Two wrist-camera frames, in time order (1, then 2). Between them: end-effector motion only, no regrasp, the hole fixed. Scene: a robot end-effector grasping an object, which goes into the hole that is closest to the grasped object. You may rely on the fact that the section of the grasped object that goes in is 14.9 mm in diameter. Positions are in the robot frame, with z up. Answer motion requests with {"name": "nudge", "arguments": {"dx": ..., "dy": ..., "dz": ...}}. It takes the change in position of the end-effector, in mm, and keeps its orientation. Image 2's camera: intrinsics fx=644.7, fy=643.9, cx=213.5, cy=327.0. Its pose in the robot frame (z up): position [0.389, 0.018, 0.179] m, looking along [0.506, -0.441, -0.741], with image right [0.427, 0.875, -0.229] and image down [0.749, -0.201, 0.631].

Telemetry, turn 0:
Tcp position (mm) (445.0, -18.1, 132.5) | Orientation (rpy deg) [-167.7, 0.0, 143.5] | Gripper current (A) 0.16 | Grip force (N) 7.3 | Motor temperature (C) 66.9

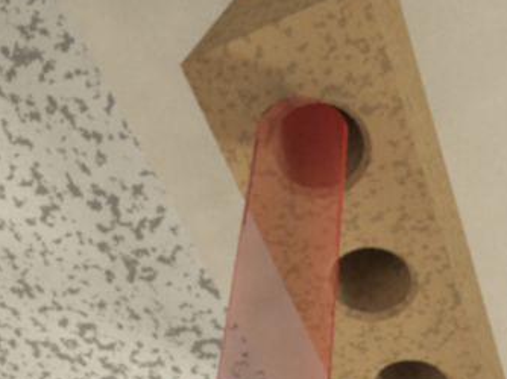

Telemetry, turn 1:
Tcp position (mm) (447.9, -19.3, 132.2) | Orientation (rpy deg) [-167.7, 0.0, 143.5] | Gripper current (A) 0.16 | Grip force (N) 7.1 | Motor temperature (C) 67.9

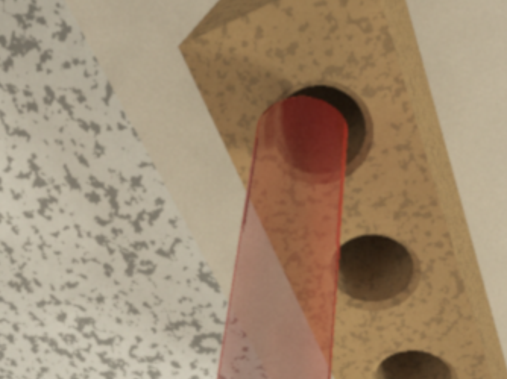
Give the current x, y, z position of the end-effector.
(447.9, -19.3, 132.2)
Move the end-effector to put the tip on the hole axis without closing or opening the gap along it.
{"name": "nudge", "arguments": {"dx": 3.4, "dy": 1.0, "dz": 0.0}}
